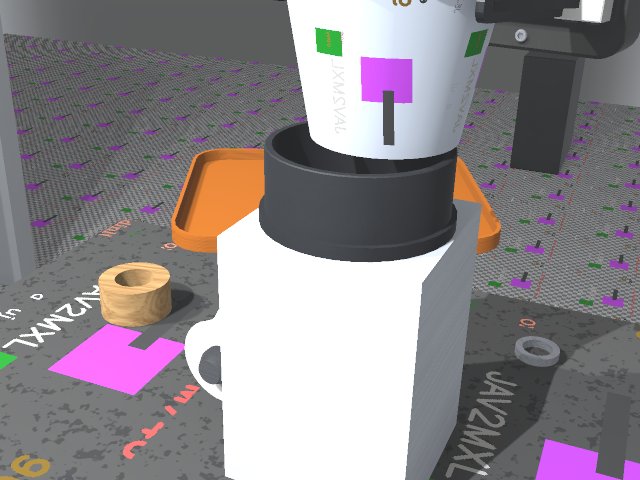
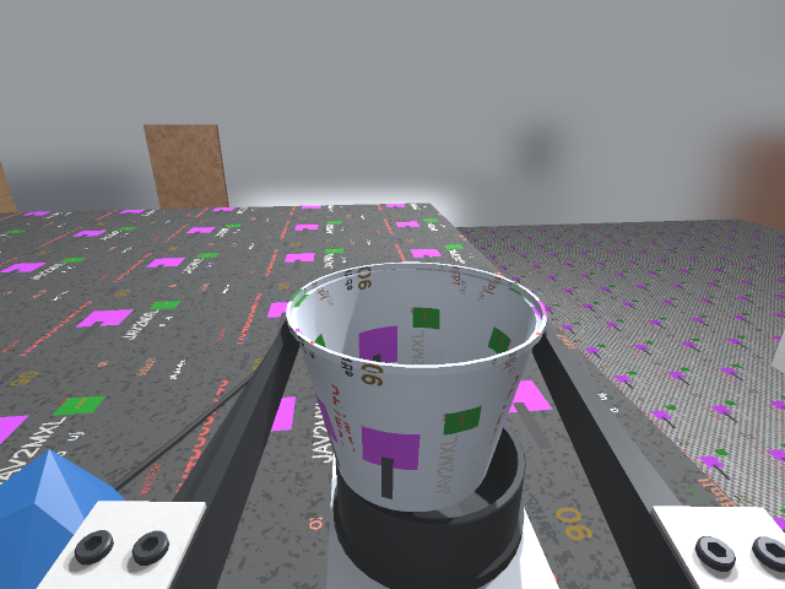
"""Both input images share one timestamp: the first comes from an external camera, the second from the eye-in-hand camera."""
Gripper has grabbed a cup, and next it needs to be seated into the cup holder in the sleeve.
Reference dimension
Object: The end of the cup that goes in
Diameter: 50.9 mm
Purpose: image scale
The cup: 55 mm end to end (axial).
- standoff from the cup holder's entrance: 3 mm
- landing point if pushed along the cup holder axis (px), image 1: (383, 143)
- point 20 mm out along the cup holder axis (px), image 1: (363, 86)
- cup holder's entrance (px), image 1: (360, 143)
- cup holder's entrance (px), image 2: (429, 446)
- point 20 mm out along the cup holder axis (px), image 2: (431, 399)
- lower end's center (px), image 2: (412, 450)
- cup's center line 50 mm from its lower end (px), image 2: (414, 317)
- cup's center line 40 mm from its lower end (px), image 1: (391, 15)
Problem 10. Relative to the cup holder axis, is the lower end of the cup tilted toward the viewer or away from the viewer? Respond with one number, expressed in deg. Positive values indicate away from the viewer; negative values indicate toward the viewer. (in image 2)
0
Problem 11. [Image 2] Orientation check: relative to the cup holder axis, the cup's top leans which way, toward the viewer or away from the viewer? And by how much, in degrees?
0°
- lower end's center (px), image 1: (384, 135)
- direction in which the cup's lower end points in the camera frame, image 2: [0.00, 0.92, 0.40]
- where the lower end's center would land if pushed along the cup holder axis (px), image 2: (412, 457)
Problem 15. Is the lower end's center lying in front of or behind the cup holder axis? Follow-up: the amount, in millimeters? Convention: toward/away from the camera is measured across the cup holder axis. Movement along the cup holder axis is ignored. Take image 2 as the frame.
in front, 6 mm
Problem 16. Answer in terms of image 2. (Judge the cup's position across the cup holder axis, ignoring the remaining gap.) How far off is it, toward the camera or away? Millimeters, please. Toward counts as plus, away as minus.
+6 mm
